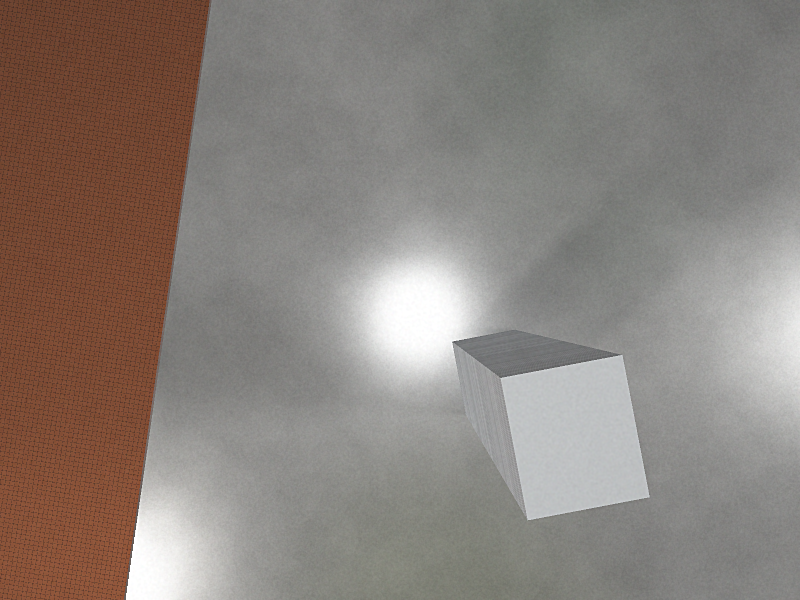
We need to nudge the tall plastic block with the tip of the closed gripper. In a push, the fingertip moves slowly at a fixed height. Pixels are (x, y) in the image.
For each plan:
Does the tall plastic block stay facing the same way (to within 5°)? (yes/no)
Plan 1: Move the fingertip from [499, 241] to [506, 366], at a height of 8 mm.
no
